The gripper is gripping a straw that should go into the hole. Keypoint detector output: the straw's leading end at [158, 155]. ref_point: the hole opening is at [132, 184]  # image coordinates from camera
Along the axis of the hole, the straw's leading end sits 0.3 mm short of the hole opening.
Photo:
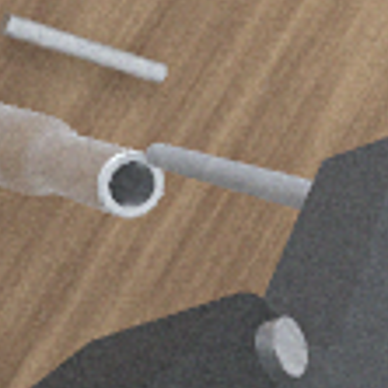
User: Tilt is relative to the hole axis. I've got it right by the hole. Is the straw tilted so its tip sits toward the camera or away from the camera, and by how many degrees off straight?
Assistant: Tip away from the camera, 5°
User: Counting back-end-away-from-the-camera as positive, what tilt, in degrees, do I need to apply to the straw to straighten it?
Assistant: 5 degrees
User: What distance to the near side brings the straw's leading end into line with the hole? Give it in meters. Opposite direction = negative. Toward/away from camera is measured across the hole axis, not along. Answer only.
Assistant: 0.0025
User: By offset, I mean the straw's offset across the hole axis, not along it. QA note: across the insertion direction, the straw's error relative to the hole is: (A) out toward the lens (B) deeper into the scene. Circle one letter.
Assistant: B
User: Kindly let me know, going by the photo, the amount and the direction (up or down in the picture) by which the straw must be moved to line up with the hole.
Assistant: Down, 6.2 mm
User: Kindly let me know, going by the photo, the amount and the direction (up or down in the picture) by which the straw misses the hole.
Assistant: Up, 6.2 mm
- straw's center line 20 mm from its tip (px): [205, 168]
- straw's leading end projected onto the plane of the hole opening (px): [157, 155]
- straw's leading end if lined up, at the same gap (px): [133, 185]
